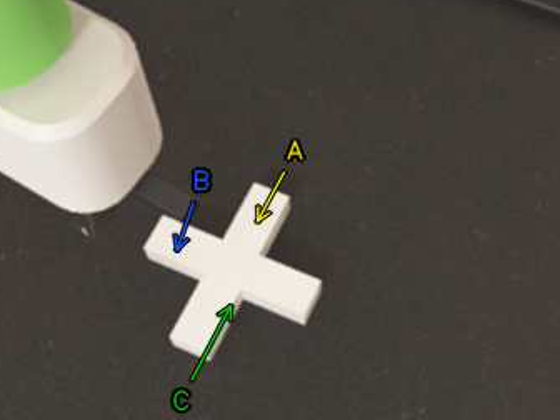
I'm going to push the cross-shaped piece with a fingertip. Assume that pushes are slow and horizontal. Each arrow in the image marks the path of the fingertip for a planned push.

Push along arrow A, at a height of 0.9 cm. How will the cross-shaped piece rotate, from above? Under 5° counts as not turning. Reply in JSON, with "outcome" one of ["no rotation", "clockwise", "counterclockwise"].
{"outcome": "no rotation"}
